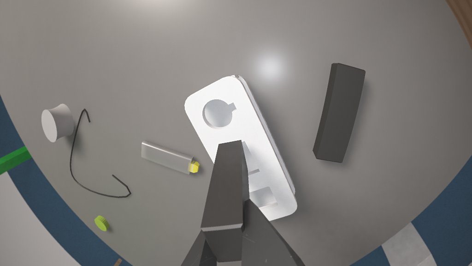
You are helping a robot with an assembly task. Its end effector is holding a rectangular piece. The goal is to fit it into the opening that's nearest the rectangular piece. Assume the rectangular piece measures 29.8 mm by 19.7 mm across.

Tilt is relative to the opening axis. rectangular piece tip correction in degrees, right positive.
9.1
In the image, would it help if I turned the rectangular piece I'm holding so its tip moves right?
Yes
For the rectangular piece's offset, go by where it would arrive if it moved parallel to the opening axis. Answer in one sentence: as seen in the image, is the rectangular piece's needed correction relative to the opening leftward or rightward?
Its needed correction is rightward.
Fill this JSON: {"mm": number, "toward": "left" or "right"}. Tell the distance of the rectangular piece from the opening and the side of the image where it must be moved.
{"mm": 7.8, "toward": "right"}
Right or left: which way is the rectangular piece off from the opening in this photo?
It's off to the left.
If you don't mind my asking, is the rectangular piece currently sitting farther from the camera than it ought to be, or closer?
closer
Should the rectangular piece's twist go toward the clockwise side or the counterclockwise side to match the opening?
counterclockwise
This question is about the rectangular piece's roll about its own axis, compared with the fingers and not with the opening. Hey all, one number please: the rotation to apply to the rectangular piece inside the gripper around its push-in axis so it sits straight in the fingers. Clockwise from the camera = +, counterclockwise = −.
-25.7°
